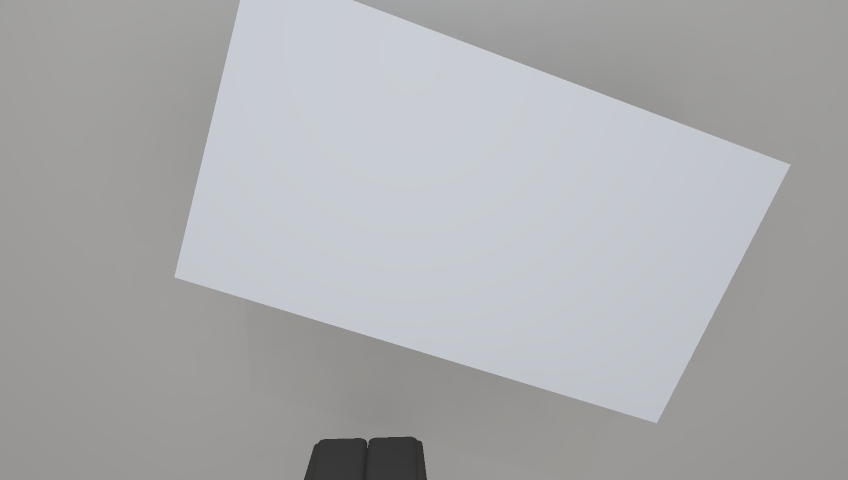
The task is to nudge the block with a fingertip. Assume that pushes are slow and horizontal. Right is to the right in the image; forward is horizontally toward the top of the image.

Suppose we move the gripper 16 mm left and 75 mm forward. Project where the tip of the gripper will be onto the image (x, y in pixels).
(267, 93)

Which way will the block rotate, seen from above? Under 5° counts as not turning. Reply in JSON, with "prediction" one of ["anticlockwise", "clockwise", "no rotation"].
{"prediction": "clockwise"}
